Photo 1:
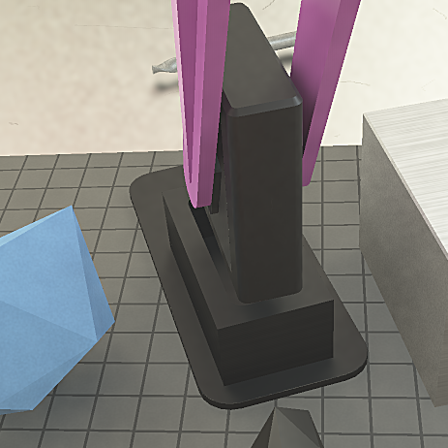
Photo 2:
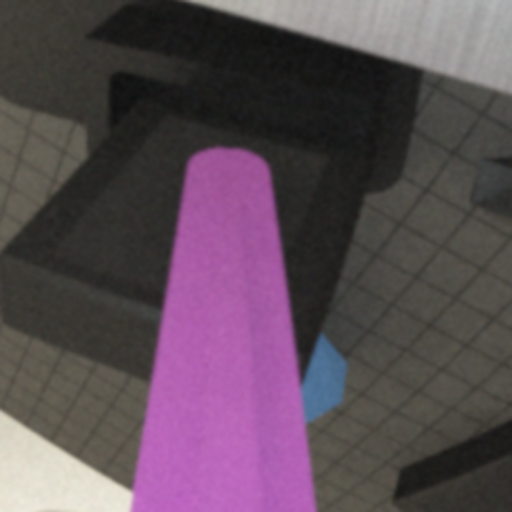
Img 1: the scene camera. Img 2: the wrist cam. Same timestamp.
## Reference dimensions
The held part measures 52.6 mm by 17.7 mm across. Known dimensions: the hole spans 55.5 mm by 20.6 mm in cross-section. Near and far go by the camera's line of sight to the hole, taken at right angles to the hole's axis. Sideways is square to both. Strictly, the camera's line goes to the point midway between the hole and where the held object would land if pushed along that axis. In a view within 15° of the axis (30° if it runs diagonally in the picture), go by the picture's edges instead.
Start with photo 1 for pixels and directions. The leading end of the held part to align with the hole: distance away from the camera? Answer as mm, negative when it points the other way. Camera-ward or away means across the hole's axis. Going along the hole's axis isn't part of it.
+9.3
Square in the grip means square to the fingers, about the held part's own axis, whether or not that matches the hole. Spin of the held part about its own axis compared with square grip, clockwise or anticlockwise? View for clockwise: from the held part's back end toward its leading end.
Clockwise
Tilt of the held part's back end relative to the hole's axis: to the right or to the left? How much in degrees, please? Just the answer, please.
1.1° right
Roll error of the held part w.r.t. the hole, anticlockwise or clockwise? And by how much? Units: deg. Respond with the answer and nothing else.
2.3° clockwise
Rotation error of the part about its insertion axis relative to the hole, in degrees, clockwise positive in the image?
+2.3
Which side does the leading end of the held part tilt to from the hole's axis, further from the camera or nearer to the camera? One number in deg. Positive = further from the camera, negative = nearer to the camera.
+1.1
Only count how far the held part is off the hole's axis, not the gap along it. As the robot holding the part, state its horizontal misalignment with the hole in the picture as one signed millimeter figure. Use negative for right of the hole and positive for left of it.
-2.2 mm
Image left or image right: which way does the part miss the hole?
Image right
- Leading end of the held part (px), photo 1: (248, 241)
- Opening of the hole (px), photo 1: (240, 241)
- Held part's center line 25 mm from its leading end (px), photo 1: (244, 169)
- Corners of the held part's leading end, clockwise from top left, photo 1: (204, 197), (251, 187), (298, 293), (244, 304)
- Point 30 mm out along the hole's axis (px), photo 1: (233, 156)
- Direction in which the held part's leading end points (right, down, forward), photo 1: [0.08, 0.70, 0.71]
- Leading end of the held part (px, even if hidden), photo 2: (248, 158)
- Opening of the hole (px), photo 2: (217, 132)
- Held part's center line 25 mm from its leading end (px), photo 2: (209, 225)
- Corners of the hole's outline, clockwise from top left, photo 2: (107, 68), (343, 120), (330, 198), (109, 141)
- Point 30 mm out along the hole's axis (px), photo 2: (164, 206)
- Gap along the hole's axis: 6.9 mm
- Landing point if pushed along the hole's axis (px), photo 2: (258, 142)
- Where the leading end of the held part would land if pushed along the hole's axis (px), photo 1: (249, 260)
